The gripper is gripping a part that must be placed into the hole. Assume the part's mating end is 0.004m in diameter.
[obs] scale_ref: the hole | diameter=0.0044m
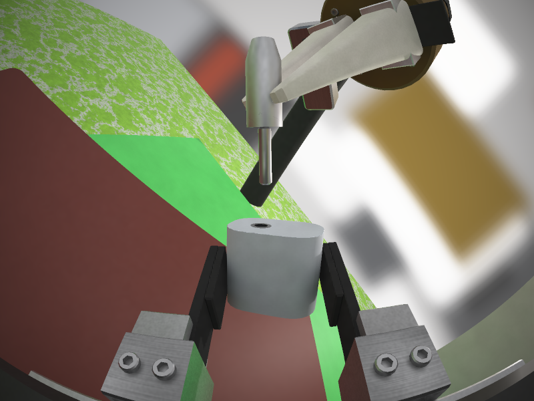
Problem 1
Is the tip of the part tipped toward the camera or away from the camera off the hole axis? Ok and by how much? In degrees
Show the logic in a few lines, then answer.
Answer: If it were straight, the part would be seen about 86° from end-on
It's seen about 78° from end-on
Its back end leans 86 - 78 = 8° toward the camera, so its tip points away from the camera
So: Away, 8°
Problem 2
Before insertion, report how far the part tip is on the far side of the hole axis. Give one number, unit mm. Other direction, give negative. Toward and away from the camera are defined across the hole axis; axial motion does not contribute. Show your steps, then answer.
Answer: Tip at (265, 184), hole at (261, 225)
Gap along the axis ≈ 13.7 mm
Pushed straight in, it lands at (263, 226)
Its miss has a component of 0.9 px toward the camera
Scale that way ≈ 0.71 px/mm
Offset = 0.9 / 0.71 = 1.3 mm
So: -1.3
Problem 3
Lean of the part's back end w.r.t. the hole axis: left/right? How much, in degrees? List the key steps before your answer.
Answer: Tip at (265, 184)
30 mm back along its center line: (263, 88)
If it were straight, that would be at (269, 91)
The difference has a component of 5.9 px left
At about 3.21 px/mm, that's 5.9 / 3.21 = 1.8 mm
Its back end leans asin(1.8 / 30) = 3° that way, so its tip points right
So: Left, 3°
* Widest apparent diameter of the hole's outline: 13 px
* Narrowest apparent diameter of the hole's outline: 3 px
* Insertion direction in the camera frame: [-0.04, 0.99, 0.13]
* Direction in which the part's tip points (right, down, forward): [0.02, 0.96, 0.28]
